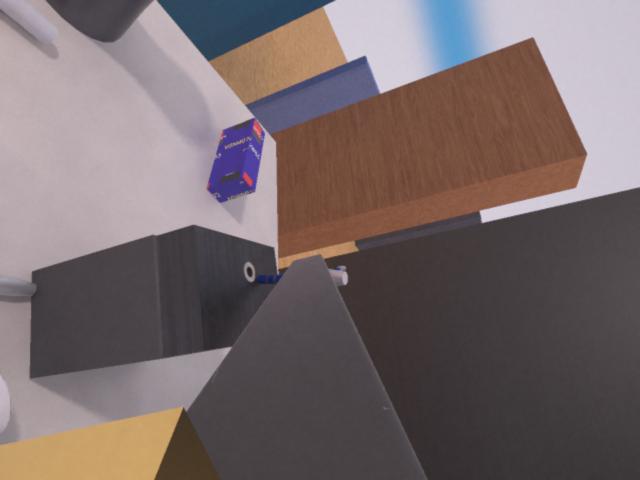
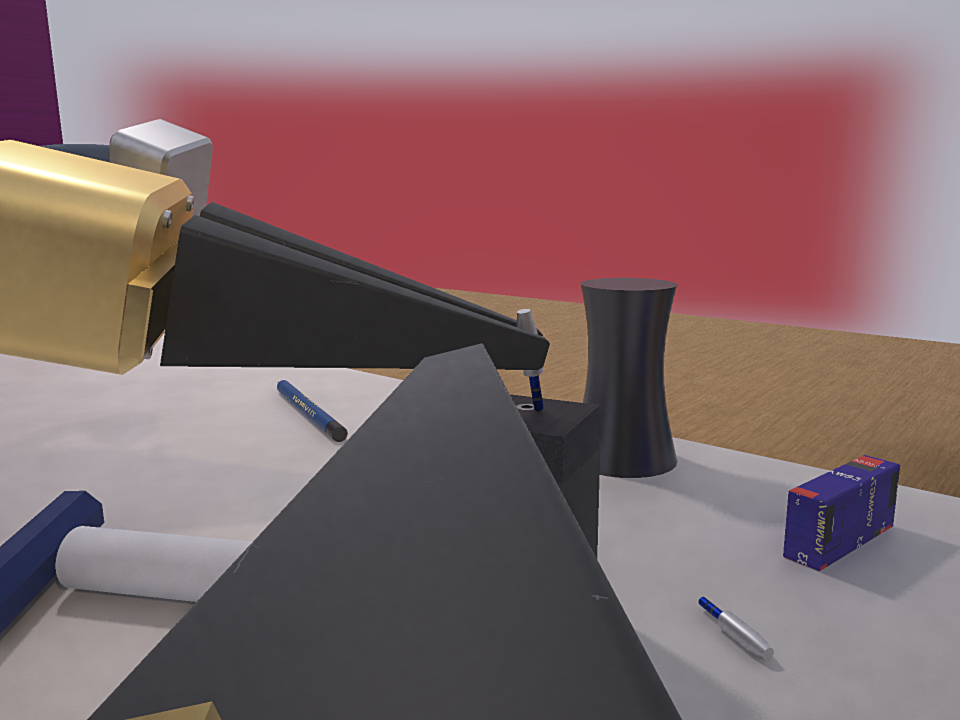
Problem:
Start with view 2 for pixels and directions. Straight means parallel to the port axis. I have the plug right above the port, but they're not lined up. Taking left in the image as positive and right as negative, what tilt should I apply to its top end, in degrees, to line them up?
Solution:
-9°

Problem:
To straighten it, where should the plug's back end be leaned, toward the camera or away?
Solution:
It should be leaned away from the camera.

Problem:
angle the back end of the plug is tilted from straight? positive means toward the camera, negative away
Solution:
+8°

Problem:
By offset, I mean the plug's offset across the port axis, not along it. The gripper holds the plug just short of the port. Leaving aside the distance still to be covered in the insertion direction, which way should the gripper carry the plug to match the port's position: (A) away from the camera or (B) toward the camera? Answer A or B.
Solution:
A

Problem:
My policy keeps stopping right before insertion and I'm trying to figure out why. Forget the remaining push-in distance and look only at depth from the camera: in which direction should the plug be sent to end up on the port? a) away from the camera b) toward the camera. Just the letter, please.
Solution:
a

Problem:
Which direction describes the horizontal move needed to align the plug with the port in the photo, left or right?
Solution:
Left

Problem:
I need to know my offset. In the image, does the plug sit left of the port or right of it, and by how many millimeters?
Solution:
Right of it, 4.2 mm

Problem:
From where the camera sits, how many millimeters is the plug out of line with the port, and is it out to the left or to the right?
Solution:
4.2 mm, to the right
